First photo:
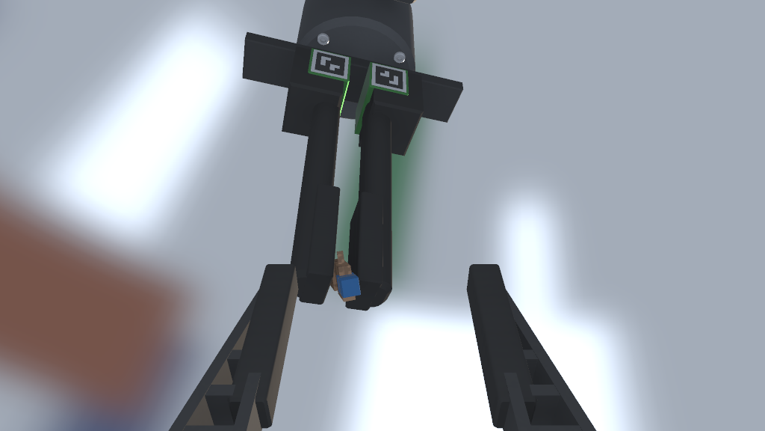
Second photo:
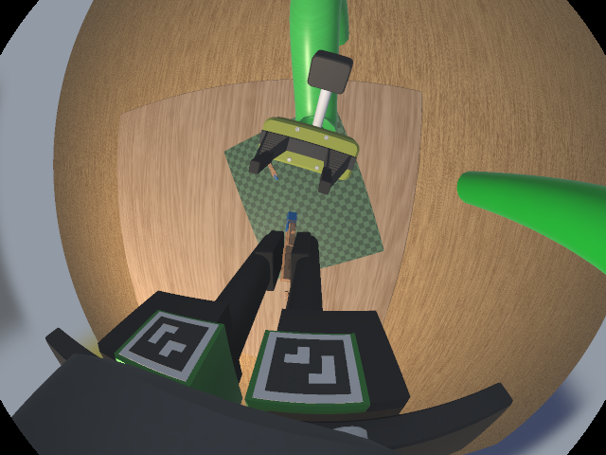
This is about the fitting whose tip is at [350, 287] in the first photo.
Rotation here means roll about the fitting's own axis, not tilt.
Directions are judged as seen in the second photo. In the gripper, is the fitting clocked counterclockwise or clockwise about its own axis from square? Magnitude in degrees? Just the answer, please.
clockwise, 18.4°

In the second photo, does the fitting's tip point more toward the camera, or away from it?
away

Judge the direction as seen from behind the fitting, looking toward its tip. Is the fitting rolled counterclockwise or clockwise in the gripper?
clockwise

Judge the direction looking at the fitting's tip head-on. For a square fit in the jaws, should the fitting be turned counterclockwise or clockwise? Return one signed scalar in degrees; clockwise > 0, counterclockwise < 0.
+18.4
